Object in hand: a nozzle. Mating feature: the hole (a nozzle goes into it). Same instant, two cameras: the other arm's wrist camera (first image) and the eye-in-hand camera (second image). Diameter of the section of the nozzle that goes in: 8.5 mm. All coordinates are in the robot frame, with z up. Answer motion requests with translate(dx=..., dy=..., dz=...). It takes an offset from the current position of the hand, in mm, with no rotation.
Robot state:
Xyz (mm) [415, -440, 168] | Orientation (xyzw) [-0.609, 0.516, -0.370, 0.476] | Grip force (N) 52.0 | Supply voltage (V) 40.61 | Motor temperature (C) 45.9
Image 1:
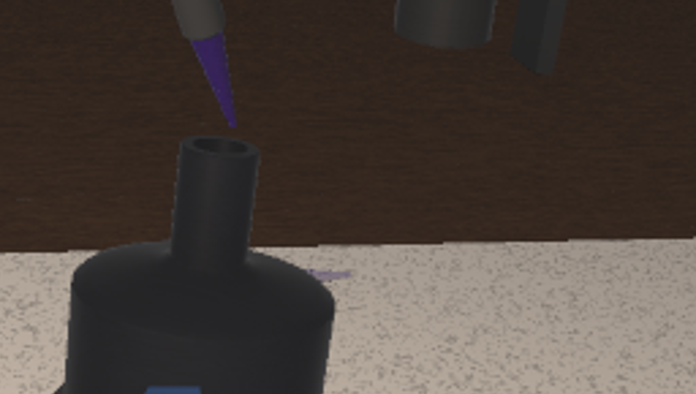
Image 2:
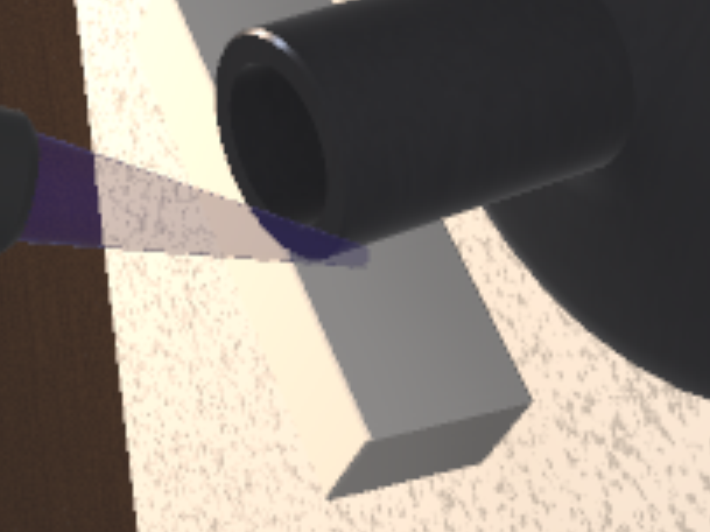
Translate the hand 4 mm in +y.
translate(dx=0, dy=4, dz=0)
